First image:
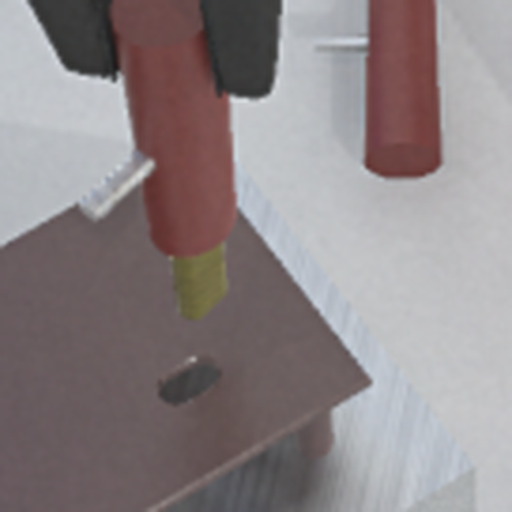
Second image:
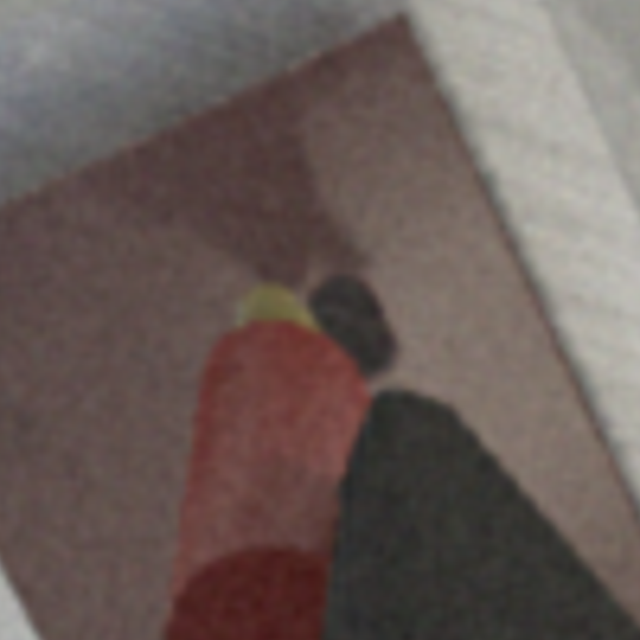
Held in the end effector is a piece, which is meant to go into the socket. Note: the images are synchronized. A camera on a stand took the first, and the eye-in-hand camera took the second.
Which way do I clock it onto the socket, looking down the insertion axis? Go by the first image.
Clockwise
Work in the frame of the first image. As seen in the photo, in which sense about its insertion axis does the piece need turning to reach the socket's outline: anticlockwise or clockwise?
clockwise
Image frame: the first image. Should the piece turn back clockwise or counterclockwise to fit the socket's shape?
clockwise
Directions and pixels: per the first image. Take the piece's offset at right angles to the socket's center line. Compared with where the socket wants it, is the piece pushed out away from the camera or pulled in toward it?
Pushed out
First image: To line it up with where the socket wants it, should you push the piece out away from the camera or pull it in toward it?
Pull in
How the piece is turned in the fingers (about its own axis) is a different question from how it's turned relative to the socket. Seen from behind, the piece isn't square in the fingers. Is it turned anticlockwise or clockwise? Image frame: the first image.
clockwise
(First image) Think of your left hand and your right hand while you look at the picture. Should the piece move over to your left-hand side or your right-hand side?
It should move over to the left-hand side.
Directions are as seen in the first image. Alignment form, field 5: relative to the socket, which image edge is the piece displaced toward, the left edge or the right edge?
Right edge
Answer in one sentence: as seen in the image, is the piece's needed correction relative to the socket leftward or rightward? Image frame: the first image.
Its needed correction is leftward.
